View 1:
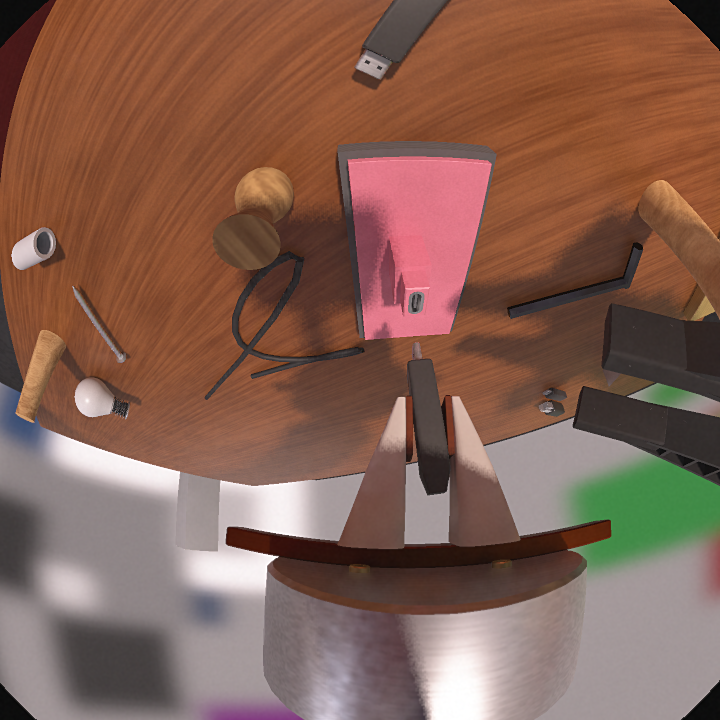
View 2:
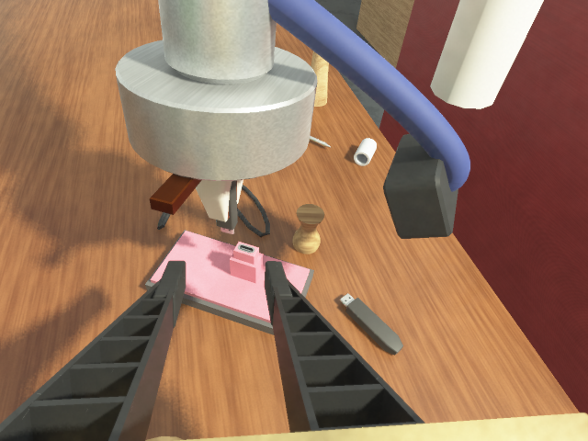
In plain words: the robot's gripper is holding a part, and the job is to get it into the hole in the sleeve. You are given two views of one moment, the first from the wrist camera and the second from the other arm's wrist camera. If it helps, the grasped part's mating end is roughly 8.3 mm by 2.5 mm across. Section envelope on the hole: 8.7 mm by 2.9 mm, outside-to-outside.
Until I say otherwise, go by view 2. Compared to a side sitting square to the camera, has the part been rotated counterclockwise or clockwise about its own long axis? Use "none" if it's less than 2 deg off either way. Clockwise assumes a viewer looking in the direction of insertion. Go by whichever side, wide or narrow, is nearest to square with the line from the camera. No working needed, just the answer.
Clockwise
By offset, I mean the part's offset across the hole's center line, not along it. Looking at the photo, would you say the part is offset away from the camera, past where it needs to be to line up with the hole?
Yes
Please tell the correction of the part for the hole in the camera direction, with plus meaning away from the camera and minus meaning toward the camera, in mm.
-5.9 mm
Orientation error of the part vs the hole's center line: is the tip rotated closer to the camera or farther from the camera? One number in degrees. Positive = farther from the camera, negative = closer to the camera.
0
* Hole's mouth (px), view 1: (416,303)
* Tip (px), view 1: (415,348)
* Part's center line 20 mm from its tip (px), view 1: (424,404)
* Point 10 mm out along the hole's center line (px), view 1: (421,328)
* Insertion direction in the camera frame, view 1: [-0.05, -0.86, 0.50]
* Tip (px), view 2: (227,231)
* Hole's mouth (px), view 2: (246,248)
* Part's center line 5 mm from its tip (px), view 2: (227,226)
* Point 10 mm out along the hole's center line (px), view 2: (245,237)
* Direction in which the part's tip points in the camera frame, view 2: [-0.08, 0.68, 0.73]
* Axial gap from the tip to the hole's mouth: 9.7 mm
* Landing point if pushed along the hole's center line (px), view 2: (228,242)
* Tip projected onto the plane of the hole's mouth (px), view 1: (411,325)
